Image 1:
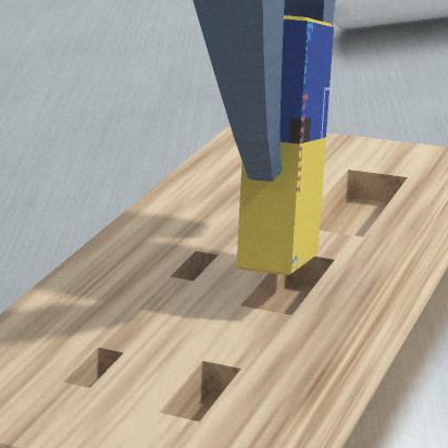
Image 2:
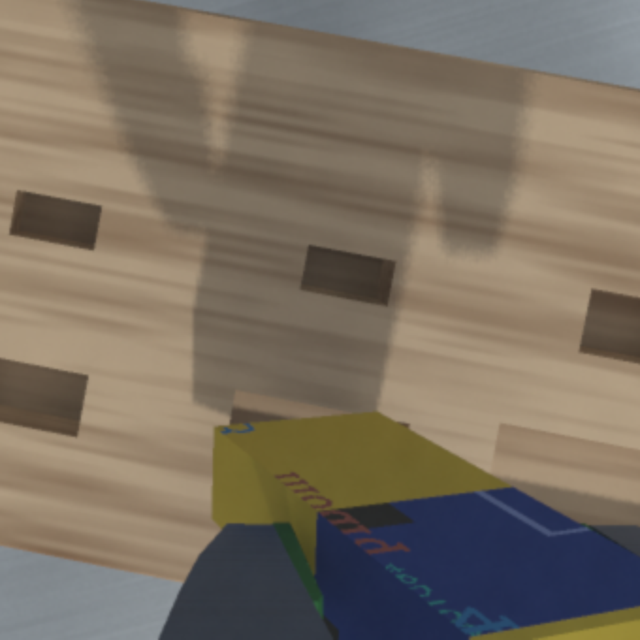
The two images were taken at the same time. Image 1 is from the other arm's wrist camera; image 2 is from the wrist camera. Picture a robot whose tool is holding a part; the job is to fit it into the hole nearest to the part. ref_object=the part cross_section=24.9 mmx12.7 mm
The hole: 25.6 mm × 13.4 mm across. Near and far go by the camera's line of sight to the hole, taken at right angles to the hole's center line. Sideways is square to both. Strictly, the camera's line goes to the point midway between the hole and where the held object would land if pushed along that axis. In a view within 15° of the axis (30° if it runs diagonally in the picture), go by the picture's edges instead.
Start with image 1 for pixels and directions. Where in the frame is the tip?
(279, 262)
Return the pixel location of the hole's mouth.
(289, 281)
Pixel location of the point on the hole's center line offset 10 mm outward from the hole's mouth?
(285, 246)
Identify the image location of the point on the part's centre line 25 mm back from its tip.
(285, 156)
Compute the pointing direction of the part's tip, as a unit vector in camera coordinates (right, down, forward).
[-0.09, 0.97, 0.23]
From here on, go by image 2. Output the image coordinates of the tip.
(294, 461)
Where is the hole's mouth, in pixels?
(313, 451)
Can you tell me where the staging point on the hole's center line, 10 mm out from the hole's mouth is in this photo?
(323, 473)
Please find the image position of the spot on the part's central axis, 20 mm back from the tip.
(371, 520)
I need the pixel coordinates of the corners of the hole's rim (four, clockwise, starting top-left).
(235, 390), (410, 423), (392, 513), (218, 479)
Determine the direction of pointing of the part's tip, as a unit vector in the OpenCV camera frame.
[-0.31, -0.09, 0.95]
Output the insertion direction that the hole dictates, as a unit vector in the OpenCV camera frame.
[0.05, -0.03, 1.00]
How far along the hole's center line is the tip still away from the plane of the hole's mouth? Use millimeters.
8 mm
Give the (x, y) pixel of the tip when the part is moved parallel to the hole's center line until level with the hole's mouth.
(288, 446)
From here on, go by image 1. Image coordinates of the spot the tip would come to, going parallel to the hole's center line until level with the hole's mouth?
(282, 289)
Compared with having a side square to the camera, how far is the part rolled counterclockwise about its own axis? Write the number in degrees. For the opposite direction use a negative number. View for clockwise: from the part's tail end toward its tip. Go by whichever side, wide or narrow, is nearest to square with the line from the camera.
-15.3
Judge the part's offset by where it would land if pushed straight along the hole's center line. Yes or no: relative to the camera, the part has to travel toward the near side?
No
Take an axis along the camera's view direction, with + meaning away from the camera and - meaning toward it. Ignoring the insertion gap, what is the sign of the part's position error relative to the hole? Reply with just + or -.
-
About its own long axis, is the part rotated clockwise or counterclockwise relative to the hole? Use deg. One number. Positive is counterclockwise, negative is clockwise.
9.9
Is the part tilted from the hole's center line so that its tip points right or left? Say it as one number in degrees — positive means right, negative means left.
-9.9
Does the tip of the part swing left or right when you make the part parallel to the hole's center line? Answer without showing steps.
Right
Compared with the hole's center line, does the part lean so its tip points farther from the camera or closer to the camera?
Closer
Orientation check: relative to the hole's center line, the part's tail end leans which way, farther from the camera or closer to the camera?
Farther
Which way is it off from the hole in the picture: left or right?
Left
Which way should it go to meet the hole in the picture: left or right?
Right
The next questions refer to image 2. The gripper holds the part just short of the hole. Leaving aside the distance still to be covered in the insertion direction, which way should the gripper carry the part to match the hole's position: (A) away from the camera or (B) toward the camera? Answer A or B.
A
